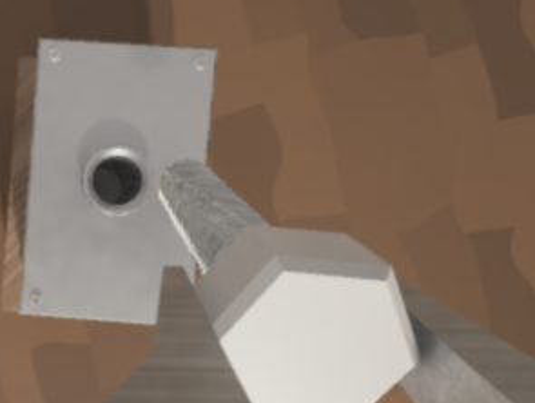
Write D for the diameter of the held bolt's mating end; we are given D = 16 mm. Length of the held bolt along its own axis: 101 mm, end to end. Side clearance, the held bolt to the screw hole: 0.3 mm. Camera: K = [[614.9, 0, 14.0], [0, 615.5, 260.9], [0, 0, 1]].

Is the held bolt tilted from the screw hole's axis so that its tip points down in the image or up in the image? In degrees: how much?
15 degrees up
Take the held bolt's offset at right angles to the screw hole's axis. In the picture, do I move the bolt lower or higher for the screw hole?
Move it higher in the picture.
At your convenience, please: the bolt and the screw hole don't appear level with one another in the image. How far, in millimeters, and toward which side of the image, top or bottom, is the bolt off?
Toward the bottom, 3.2 mm
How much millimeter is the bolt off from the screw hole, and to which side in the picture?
16.6 mm to the right
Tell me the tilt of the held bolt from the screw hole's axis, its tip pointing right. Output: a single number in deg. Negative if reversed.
2
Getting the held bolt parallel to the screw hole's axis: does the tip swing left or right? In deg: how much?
2 degrees left
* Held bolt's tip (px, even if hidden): (185, 185)
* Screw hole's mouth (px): (117, 179)
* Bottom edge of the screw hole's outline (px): (117, 205)
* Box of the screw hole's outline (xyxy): [92, 154, 143, 205]
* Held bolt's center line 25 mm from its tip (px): (202, 207)
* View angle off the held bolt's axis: 16 degrees
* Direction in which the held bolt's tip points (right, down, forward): [0.09, -0.33, 0.94]
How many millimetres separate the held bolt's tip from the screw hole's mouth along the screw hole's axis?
Hard to tell from nearly end-on: probably 22 to 43 mm. A look from the side would settle it.
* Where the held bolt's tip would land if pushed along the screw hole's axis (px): (168, 189)
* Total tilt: 16 degrees
